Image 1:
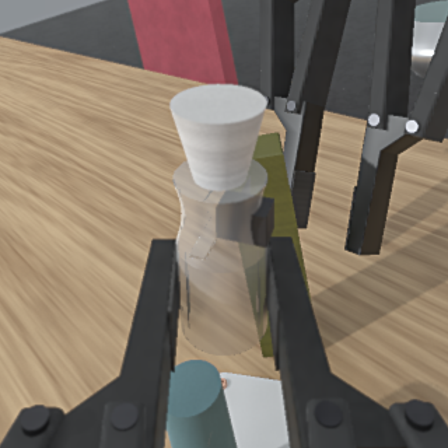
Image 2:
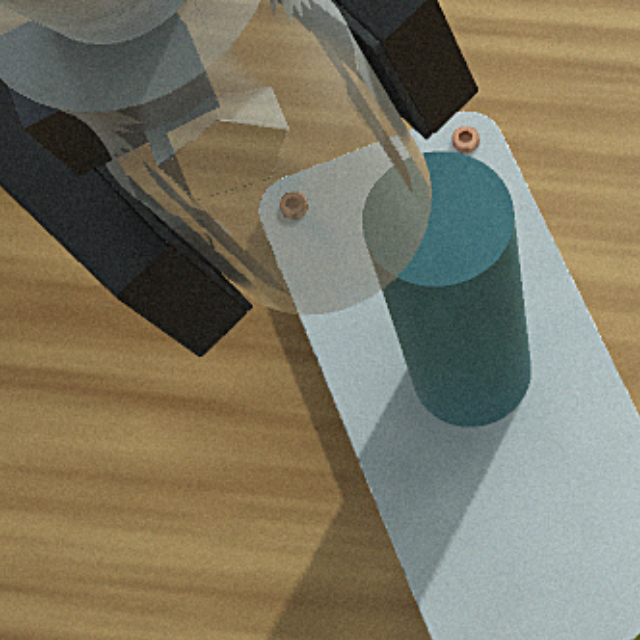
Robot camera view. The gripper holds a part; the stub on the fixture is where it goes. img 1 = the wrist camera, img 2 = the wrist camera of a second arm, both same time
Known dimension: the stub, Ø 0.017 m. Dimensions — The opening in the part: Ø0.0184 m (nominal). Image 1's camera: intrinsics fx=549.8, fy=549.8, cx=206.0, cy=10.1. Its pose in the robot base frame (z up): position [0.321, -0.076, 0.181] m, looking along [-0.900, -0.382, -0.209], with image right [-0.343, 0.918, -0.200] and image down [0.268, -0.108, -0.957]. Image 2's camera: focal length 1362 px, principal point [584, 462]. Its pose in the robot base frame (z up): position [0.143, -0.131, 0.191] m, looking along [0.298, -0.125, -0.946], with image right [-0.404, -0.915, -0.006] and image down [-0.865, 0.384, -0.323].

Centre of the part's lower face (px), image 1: [223, 319]
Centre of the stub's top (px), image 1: [189, 386]
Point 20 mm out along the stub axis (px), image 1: [173, 323]
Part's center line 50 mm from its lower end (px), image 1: [219, 142]
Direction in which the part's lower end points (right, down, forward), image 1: [0.03, 0.97, 0.24]
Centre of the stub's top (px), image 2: [438, 217]
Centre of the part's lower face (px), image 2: [320, 206]
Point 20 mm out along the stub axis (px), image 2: [416, 116]
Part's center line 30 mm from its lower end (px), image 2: [187, 45]
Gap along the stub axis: 18 mm
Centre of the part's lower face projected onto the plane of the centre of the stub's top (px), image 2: [352, 291]
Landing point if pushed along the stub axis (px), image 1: [237, 378]
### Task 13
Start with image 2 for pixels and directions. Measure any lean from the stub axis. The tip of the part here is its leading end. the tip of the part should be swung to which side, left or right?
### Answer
left
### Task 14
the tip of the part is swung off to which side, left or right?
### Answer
right
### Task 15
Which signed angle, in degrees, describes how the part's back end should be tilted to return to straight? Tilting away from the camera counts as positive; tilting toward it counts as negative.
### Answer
+3°
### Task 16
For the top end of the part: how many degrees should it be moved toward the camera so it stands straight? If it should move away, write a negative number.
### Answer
-3°
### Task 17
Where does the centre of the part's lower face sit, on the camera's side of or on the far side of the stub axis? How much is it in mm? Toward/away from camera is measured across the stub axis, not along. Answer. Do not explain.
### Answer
Camera's side, 6 mm
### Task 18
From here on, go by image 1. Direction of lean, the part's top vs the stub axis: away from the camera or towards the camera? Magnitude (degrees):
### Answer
Towards, 4°
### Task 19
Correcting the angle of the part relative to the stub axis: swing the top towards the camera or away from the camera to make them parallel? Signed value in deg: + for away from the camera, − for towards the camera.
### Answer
4
